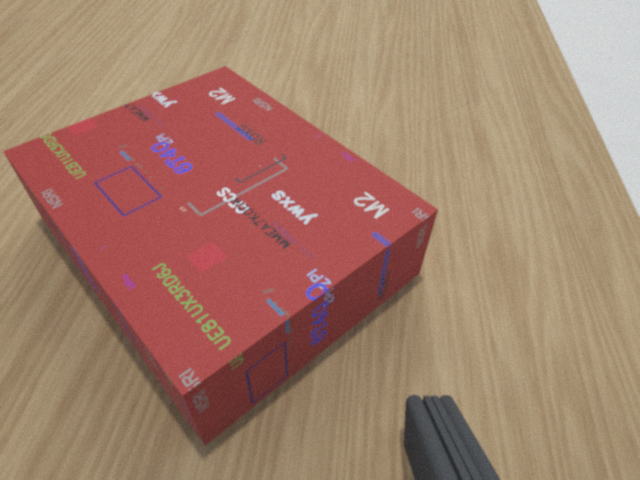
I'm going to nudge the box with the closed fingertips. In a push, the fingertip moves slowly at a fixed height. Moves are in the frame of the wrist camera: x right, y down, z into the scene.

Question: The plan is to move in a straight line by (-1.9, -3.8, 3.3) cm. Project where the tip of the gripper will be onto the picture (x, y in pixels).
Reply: (341, 259)

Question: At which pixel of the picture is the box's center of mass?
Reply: (217, 214)

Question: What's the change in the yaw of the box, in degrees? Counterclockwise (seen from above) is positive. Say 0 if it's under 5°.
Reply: 11

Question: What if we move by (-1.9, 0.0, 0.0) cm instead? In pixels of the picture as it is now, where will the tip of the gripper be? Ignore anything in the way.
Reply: (346, 423)
